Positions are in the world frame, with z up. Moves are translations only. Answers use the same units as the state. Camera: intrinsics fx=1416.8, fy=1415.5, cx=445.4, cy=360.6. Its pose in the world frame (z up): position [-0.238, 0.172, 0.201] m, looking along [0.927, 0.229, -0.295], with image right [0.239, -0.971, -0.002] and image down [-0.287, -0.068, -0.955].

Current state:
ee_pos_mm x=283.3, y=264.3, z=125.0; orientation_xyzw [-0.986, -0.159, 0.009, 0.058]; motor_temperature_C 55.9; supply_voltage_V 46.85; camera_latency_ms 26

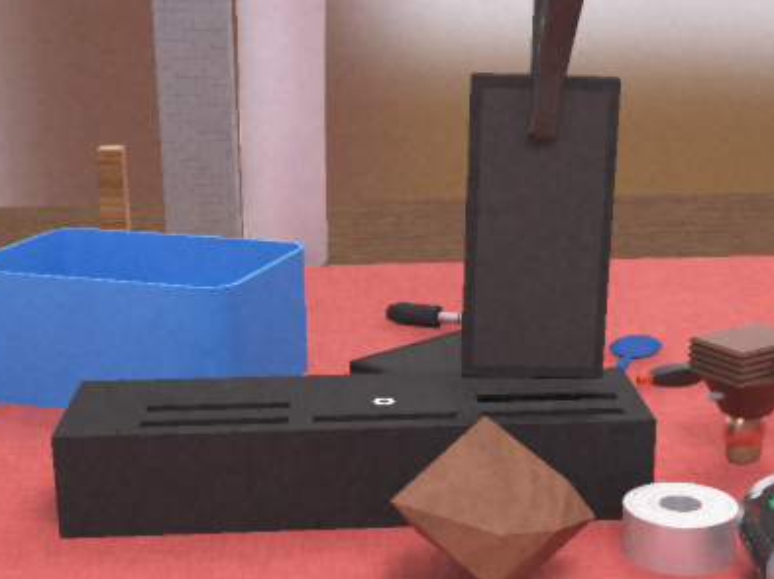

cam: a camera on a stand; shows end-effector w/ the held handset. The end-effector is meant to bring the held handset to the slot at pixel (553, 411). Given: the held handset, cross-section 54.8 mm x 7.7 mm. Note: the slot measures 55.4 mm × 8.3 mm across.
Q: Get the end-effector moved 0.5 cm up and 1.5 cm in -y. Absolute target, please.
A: x=283.3, y=249.3, z=130.0
